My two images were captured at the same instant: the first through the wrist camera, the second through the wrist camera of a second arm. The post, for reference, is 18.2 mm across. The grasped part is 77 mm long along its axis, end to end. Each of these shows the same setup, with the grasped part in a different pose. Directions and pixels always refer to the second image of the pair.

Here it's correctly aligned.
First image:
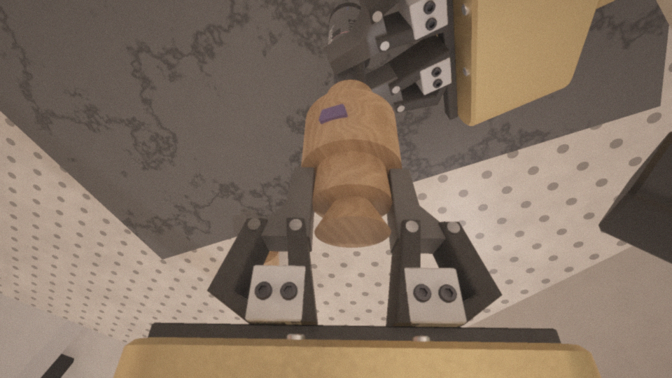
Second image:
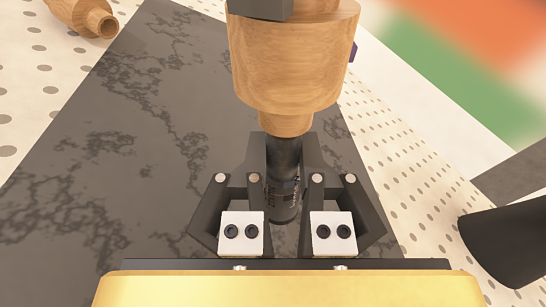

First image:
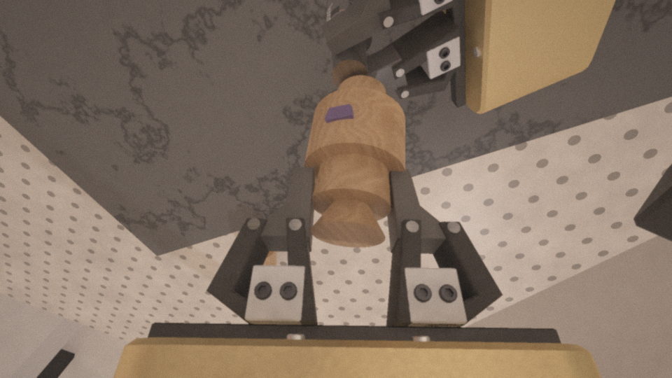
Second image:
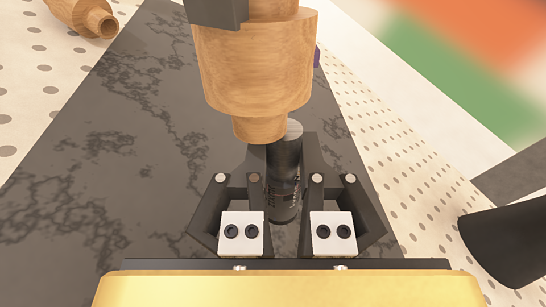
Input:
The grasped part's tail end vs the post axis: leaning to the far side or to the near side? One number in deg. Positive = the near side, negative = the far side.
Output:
-7
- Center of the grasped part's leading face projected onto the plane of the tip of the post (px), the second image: (260, 131)

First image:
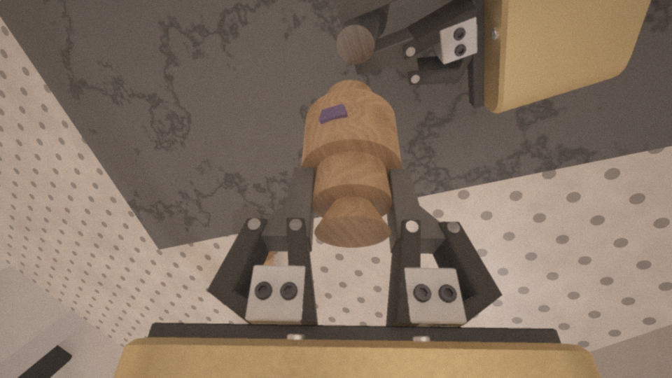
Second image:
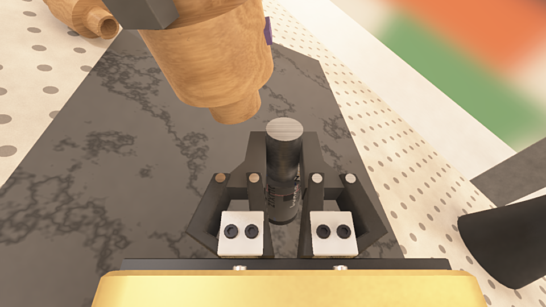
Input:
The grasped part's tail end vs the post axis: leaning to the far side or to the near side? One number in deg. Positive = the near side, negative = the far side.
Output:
6
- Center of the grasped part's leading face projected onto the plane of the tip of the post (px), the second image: (237, 116)
